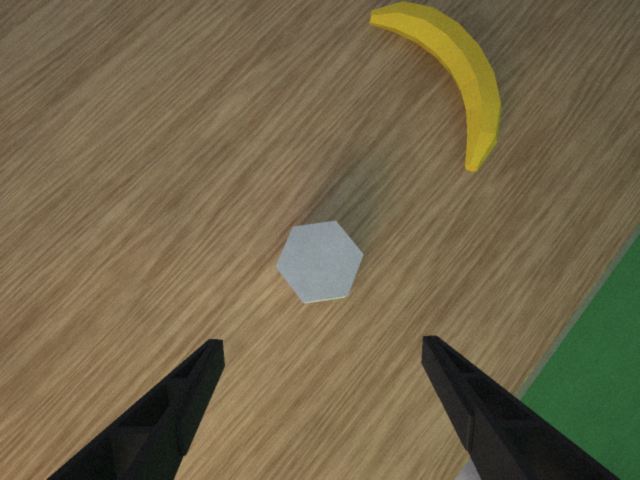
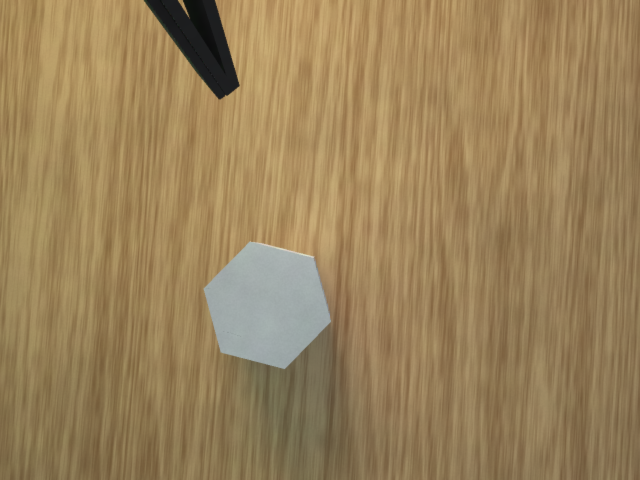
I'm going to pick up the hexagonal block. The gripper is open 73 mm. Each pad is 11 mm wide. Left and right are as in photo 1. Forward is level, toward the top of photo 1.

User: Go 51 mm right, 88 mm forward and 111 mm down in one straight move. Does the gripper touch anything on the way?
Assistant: Yes
